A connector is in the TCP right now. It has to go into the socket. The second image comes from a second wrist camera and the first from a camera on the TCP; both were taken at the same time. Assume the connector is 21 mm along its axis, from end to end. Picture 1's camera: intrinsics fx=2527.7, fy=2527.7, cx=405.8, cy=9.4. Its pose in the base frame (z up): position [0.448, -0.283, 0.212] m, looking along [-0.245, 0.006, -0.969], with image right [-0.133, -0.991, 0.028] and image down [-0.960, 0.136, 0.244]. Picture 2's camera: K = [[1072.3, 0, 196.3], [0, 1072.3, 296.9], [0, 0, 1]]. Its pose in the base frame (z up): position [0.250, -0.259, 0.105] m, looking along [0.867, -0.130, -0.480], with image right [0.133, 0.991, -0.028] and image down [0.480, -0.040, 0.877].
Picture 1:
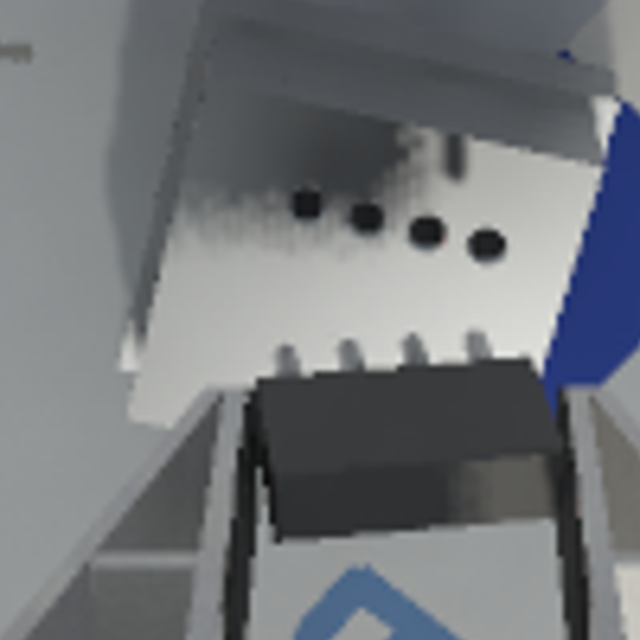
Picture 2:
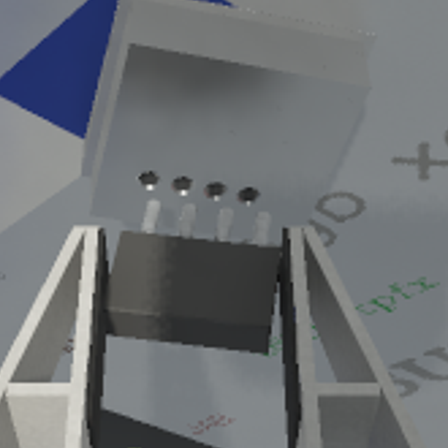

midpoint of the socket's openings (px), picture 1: (397, 227)
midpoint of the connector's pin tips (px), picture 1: (380, 347)
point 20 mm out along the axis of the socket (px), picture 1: (392, 357)
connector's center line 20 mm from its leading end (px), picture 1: (418, 488)
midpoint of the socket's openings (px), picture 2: (199, 188)
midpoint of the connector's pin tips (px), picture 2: (208, 210)
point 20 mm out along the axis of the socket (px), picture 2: (201, 292)
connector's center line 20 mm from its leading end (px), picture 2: (187, 325)
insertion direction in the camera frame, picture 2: [-0.01, -0.78, 0.63]
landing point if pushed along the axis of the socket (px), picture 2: (207, 161)
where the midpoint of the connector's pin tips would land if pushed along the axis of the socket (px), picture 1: (383, 285)
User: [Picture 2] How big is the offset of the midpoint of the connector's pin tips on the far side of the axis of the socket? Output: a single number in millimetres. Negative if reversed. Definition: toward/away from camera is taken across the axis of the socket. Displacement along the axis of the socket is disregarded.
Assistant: -5.5
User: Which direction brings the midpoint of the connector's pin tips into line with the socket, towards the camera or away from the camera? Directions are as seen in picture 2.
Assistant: away
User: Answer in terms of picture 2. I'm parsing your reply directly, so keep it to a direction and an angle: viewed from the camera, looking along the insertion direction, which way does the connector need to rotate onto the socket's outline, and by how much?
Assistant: clockwise 14°
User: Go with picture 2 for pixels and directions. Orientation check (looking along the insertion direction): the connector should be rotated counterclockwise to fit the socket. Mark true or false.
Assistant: False
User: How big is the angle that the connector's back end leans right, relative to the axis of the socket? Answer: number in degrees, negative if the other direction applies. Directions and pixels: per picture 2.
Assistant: -9
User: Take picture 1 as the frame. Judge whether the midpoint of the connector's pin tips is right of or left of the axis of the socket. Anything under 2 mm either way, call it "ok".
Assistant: ok
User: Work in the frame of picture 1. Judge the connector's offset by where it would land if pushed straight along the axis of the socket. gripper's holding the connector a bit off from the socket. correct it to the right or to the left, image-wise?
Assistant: to the right
